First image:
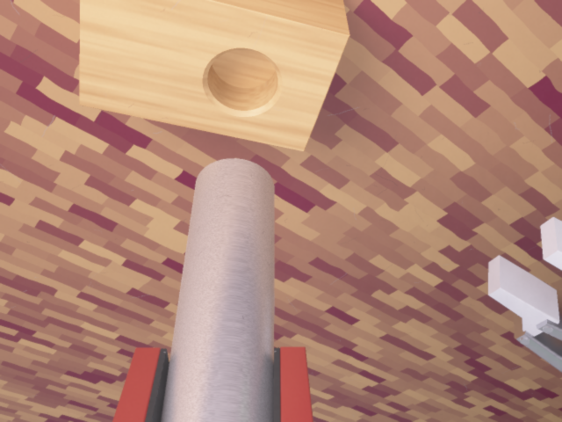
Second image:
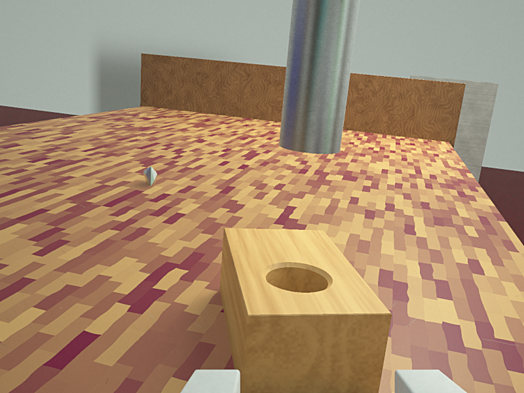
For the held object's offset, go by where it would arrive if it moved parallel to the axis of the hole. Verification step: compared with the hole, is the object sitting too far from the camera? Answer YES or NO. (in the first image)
YES

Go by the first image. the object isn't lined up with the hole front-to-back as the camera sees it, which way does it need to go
forward, toward the camera
